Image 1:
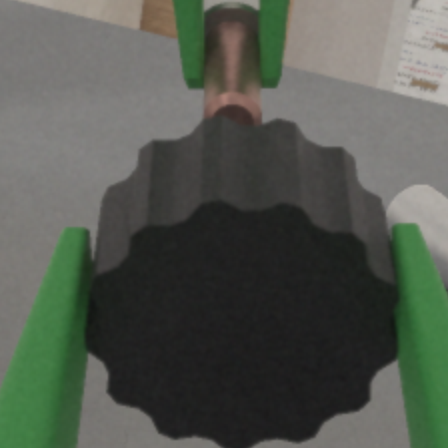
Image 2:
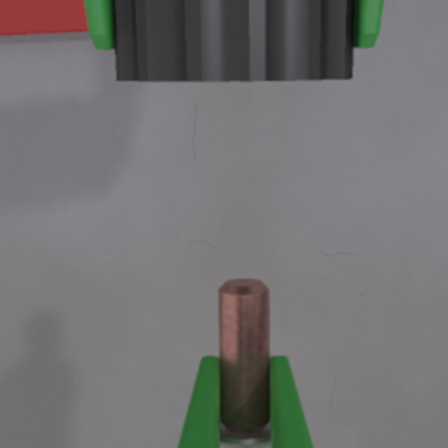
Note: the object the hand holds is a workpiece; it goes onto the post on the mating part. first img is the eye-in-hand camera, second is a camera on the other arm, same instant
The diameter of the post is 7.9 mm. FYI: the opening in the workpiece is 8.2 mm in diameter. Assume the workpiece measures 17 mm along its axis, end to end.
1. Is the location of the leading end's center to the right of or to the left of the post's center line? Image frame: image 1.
right
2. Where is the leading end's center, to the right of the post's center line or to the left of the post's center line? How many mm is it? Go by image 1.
1.0 mm right
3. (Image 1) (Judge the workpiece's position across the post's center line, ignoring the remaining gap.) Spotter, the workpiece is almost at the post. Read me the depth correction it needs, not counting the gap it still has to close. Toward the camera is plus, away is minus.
-1.2 mm
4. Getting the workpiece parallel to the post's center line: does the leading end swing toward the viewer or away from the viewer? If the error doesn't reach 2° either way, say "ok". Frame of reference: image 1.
ok
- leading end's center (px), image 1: (242, 242)
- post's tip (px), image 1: (232, 122)
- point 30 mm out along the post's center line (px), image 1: (233, 253)
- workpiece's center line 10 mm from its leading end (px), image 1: (242, 295)
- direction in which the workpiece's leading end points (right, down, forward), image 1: [-0.03, -0.57, 0.82]
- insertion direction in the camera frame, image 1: [-0.03, -0.57, 0.82]
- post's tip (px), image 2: (243, 282)
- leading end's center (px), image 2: (234, 79)
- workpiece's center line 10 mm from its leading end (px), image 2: (233, 4)
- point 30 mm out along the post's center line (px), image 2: (242, 77)
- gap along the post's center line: 29.7 mm
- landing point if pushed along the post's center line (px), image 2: (237, 284)
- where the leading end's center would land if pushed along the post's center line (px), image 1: (240, 114)
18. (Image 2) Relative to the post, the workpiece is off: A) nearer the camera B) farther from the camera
A
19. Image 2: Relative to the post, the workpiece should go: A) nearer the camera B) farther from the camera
B
